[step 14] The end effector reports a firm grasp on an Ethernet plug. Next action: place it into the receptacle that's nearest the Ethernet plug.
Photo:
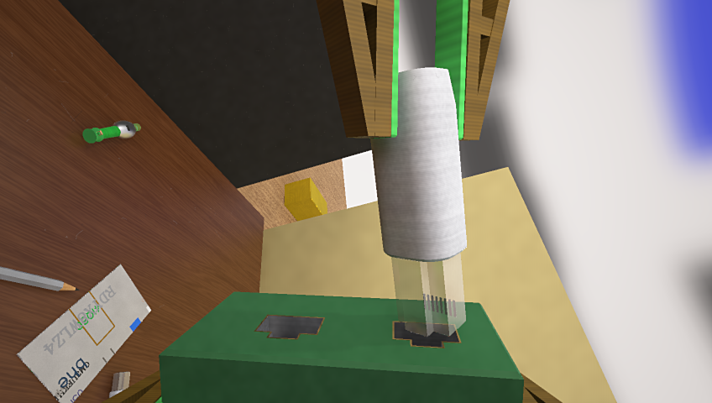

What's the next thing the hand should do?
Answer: Tilt the Ethernet plug's back end 7° right and 3° away from the camera, pivoting on its tip. Roll it 37° counterclockwise, as seen from its back end. Shift the Ethernet plug 1.3 mm left and 1.9 mm toward the camera. Then slide it straight in.
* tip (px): [431, 321]
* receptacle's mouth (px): [424, 331]
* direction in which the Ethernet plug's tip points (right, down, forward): [0.12, 0.98, 0.15]
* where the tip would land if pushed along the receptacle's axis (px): [431, 327]
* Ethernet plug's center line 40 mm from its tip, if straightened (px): [437, 118]
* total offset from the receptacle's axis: 2.3 mm
